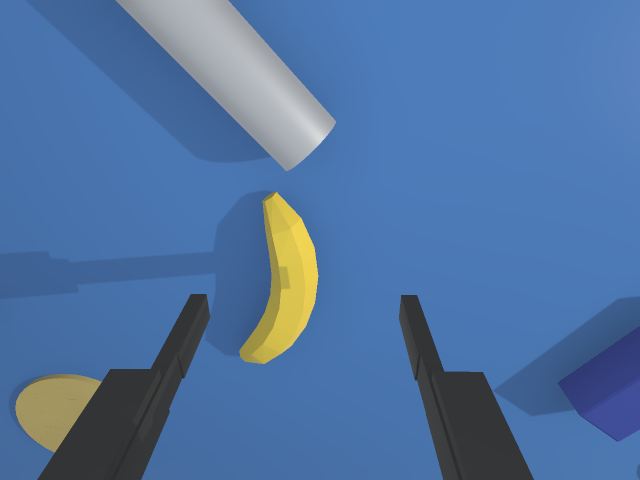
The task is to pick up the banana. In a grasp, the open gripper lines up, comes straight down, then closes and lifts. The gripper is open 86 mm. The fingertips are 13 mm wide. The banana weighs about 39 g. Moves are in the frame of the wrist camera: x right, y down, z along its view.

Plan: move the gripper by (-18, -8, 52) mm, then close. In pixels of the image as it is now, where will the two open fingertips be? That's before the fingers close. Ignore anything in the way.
(203, 276) and (350, 276)

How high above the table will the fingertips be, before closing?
5 mm

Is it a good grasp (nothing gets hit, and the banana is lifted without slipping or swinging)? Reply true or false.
true

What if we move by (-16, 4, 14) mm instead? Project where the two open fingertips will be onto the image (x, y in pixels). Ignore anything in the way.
(183, 308) and (360, 309)

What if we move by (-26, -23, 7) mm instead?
(157, 255) and (341, 255)
